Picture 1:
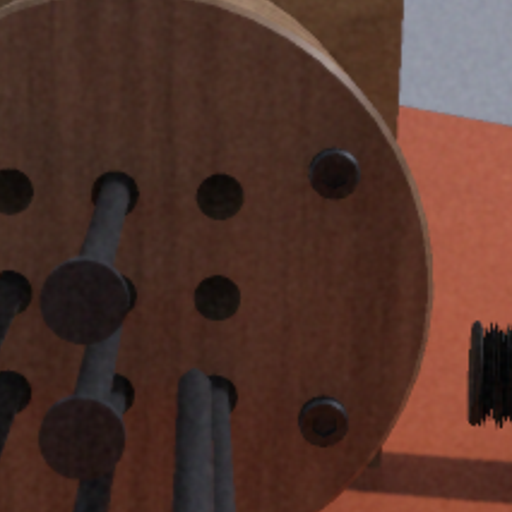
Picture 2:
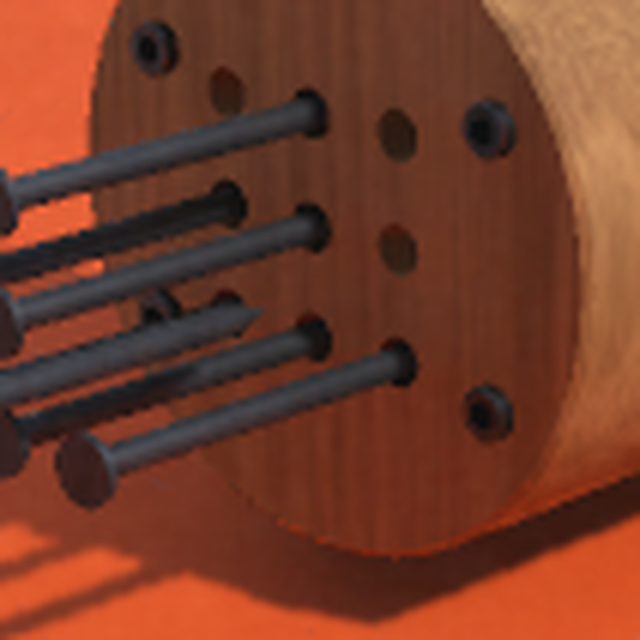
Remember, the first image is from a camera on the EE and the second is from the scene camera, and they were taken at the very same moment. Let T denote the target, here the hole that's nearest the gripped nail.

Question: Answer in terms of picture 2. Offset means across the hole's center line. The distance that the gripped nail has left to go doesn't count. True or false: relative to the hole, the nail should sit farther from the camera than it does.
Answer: False

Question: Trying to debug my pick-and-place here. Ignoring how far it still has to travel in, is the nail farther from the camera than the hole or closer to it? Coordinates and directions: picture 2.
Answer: Farther

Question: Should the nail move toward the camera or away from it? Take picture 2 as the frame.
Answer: toward

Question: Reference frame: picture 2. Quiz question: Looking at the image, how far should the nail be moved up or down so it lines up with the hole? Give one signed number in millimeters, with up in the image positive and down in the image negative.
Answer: +1.5 mm

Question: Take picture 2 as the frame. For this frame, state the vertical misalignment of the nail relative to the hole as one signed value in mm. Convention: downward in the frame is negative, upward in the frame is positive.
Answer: -1.5 mm
